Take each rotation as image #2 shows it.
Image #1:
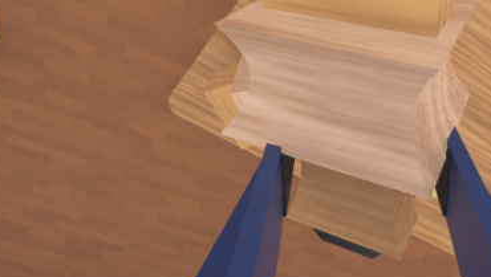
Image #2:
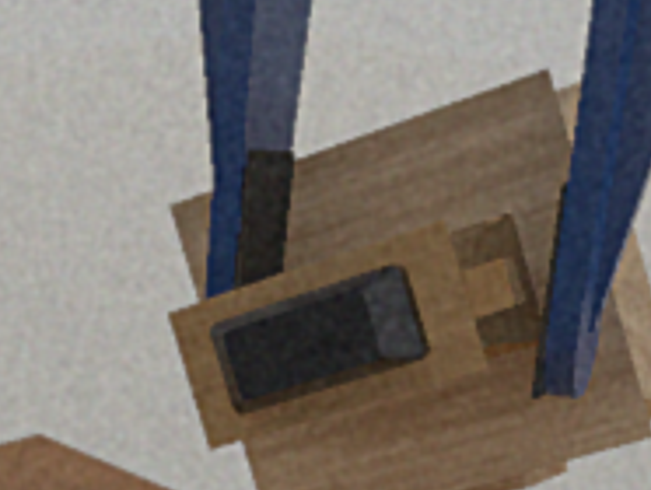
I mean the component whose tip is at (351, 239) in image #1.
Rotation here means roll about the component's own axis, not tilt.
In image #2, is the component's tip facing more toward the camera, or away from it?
Toward

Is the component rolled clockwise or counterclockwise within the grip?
Counterclockwise

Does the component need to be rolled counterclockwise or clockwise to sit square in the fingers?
Clockwise
